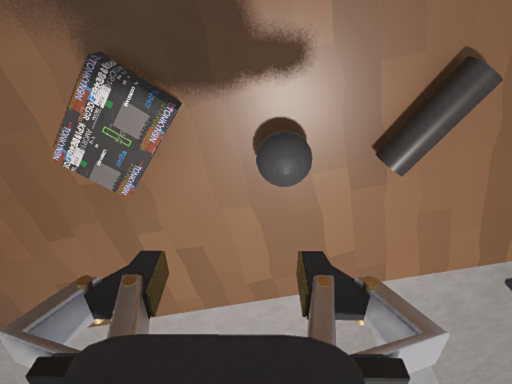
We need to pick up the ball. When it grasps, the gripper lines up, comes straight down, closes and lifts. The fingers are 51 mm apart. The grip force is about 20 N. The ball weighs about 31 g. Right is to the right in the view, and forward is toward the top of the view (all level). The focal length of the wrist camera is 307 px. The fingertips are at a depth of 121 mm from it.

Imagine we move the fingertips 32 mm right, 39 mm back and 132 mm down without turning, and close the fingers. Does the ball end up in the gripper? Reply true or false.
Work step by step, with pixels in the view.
Open fingertips: [252, 184] and [314, 184]
Their height above the table: 34 mm
Way in: clear.
The fingers overlap it by 9 mm from their tips.
They meet a corner or a slope.
That's too steep for friction to hold.
Answer: false

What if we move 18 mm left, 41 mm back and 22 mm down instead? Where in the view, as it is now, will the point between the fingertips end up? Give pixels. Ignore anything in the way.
[202, 291]

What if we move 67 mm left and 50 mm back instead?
[96, 339]

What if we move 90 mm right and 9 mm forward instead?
[470, 245]

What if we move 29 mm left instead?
[158, 262]

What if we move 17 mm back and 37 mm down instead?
[238, 236]

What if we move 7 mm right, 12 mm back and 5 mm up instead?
[251, 294]

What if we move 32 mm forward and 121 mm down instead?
[243, 101]

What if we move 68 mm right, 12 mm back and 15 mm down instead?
[386, 260]
